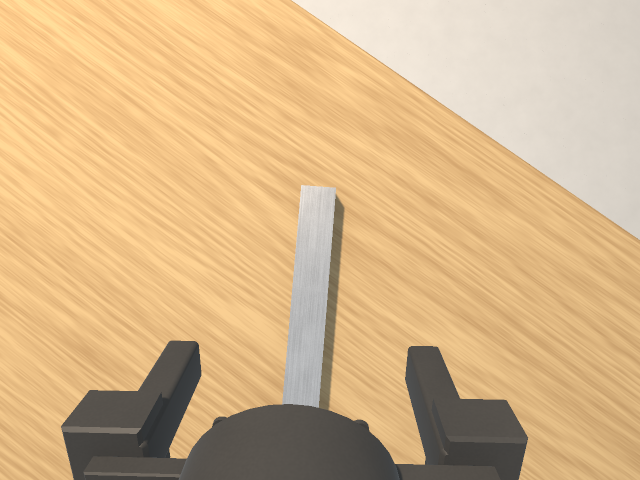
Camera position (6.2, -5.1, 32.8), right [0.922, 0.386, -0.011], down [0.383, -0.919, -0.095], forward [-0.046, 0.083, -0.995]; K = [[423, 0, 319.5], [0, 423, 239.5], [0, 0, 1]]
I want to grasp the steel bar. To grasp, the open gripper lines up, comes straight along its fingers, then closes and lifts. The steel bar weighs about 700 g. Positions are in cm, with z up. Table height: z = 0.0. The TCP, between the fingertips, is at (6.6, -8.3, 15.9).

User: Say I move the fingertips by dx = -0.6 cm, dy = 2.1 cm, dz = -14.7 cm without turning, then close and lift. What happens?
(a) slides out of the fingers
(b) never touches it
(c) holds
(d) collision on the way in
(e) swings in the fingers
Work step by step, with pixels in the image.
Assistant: Open fingertips: (262, 291) and (370, 293)
Their height above the table: 1.2 cm
Way in: clear.
The fingers overlap it by 1.2 cm from their tips.
Width at the pads: 2.6 cm
Once gripped, the pads press on it head-on.
Weight: about 700 g
Center of mass: (308, 309)
The pads can hold that.
Answer: c
